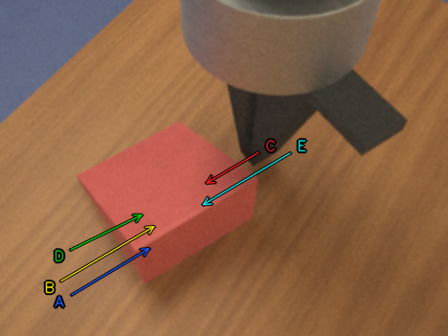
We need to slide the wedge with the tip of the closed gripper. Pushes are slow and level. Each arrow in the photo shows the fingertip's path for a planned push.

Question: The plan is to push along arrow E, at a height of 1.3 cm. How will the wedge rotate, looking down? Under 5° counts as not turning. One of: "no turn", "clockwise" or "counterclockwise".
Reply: clockwise
